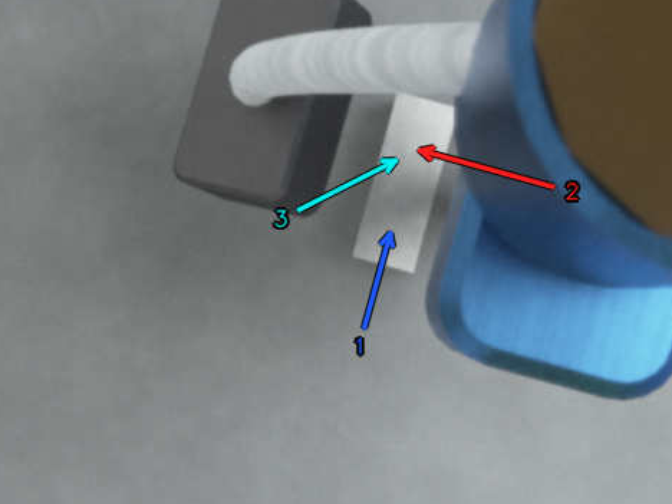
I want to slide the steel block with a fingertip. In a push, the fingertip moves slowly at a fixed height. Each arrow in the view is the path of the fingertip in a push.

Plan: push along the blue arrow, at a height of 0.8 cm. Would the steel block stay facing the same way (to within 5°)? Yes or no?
Yes
